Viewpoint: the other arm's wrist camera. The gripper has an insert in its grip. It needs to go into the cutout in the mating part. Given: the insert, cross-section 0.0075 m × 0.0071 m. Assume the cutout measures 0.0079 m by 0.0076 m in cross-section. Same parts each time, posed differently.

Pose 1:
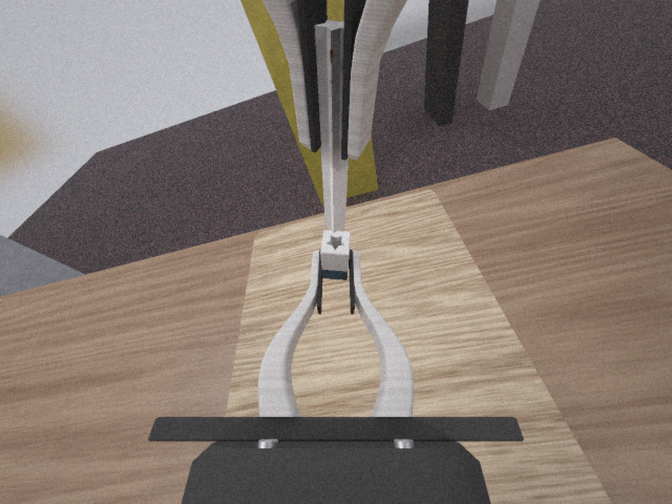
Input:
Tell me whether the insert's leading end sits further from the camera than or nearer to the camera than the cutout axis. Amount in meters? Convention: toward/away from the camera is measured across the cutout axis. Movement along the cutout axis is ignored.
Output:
nearer, 0.0014 m

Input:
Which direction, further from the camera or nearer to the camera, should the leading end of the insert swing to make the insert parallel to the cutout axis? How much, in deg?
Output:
0.0 degrees
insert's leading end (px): (335,225)

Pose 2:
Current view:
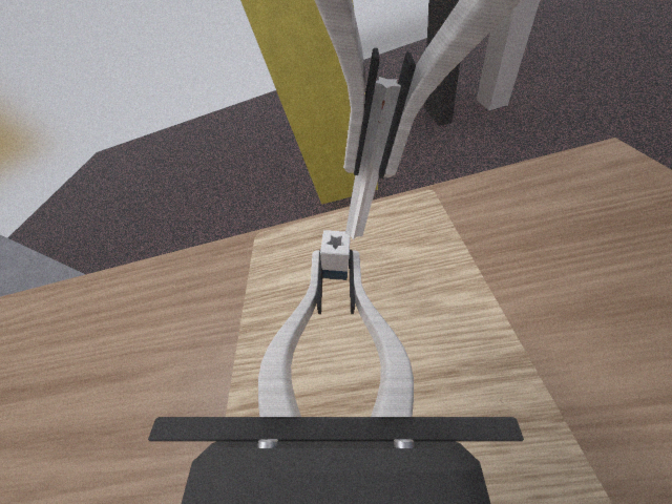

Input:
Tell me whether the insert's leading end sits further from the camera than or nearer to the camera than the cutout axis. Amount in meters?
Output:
further, 0.0047 m

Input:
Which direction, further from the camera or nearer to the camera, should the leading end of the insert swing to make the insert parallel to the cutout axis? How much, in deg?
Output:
further, 2.3 degrees
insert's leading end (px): (354,233)

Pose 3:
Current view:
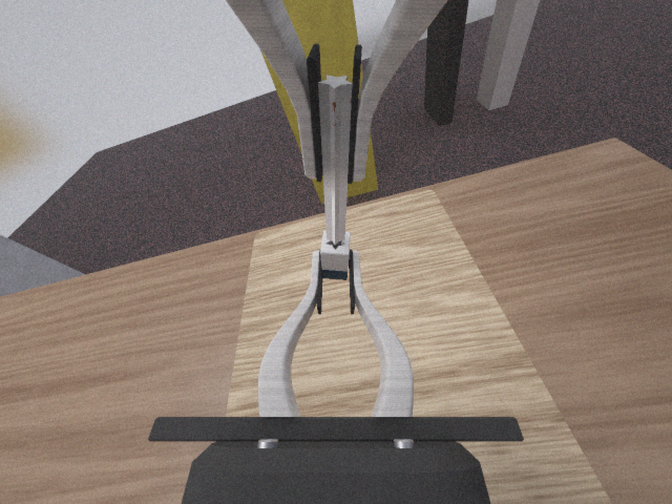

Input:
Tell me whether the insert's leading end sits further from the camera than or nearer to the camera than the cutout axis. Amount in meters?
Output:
0.0000 m

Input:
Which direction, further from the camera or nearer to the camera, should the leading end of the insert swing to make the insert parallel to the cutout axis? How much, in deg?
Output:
0.0 degrees
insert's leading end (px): (335,237)

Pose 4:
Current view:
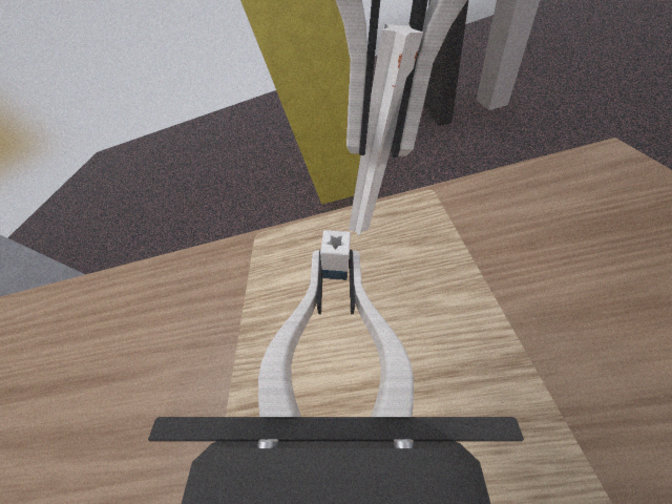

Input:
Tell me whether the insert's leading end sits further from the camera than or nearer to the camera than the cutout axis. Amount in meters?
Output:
nearer, 0.0017 m

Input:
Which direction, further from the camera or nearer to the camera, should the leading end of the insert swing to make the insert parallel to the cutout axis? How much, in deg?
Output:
nearer, 0.1 degrees
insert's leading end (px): (358,227)

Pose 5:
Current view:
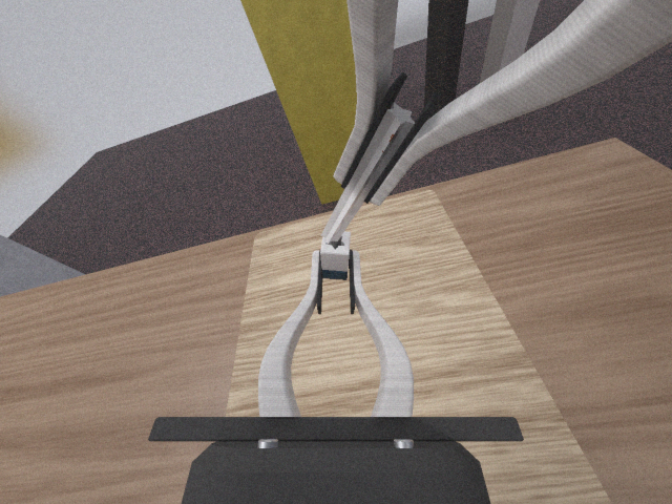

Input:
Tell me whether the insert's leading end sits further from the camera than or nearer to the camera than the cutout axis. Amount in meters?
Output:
further, 0.0019 m

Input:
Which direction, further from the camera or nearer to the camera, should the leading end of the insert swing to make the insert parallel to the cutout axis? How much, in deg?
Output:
nearer, 8.1 degrees
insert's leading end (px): (329,236)

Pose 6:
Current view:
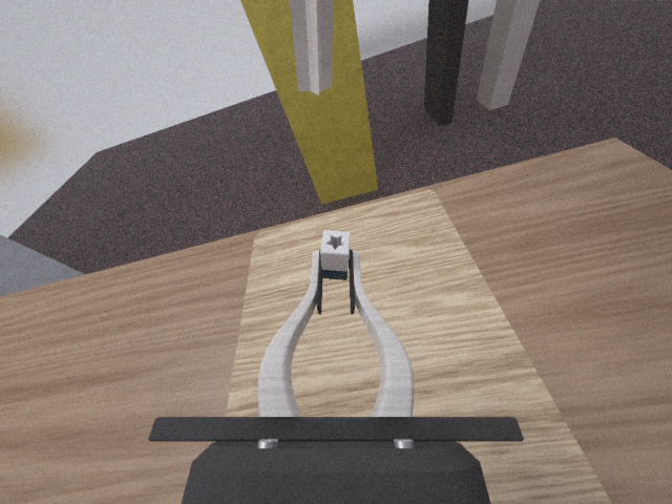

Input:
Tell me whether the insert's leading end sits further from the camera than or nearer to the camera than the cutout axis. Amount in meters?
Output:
nearer, 0.0011 m

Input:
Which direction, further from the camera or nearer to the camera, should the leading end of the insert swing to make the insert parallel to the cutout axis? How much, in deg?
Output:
nearer, 2.2 degrees
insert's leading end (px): (313,86)

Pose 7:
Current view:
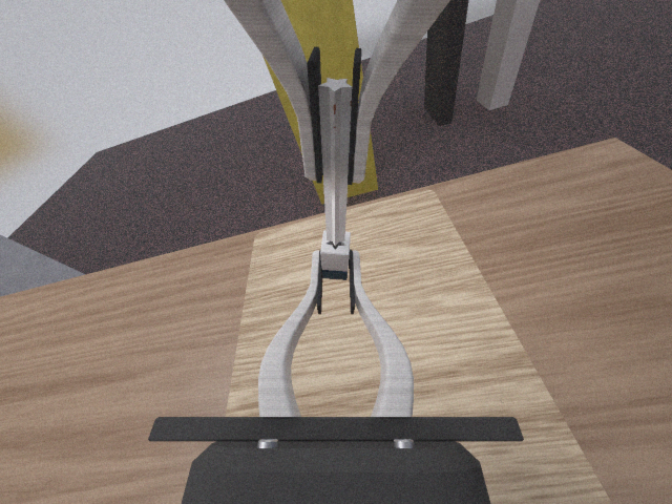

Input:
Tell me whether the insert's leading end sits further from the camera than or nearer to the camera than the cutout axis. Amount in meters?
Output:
further, 0.0001 m

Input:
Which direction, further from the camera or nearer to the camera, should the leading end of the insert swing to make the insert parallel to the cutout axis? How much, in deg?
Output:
0.0 degrees
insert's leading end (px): (335,238)

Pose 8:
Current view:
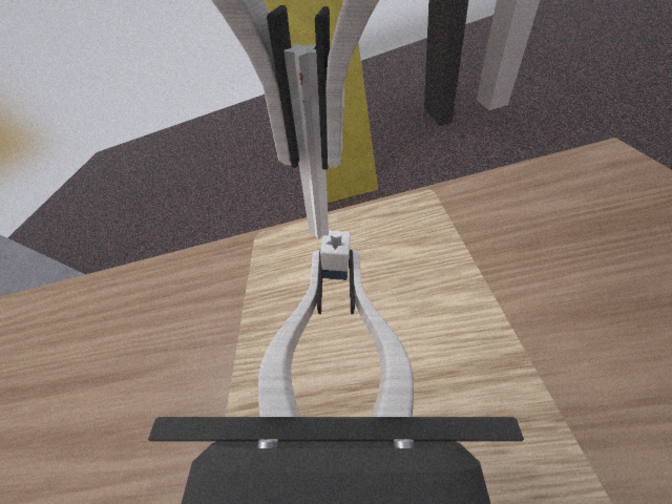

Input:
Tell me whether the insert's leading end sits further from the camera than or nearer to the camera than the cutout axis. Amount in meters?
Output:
nearer, 0.0015 m

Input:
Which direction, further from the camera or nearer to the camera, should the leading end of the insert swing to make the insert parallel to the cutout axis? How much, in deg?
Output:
0.0 degrees
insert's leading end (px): (319,232)
